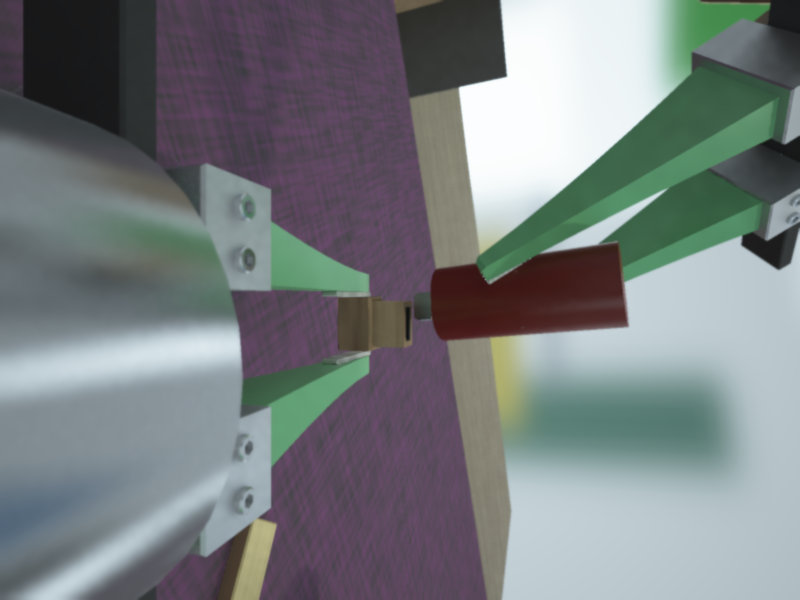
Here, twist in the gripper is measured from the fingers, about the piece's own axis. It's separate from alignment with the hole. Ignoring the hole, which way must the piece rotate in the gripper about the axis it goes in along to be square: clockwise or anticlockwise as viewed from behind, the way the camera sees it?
clockwise
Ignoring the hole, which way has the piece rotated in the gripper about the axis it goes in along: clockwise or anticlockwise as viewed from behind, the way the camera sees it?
anticlockwise
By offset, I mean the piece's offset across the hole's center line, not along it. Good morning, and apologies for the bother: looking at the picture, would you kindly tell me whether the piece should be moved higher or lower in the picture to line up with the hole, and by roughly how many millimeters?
Lower, by 5.6 mm
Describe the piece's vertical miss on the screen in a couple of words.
Too far up
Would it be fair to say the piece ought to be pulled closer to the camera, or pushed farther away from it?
pulled
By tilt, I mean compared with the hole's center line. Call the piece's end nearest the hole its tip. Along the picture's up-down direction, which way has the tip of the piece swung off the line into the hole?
Downward
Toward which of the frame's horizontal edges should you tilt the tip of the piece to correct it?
Toward the top edge
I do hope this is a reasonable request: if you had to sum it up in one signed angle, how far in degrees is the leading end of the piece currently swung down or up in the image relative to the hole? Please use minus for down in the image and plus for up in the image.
-6.0°
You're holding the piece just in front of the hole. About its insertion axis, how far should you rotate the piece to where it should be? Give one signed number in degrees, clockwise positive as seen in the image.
-11.9°
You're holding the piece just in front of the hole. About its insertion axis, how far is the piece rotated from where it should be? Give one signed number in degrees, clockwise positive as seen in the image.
+11.9°
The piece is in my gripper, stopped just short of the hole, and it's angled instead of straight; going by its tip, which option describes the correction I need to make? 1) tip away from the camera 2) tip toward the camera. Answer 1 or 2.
2
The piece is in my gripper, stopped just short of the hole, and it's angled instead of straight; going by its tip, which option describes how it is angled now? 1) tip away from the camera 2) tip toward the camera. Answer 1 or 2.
1
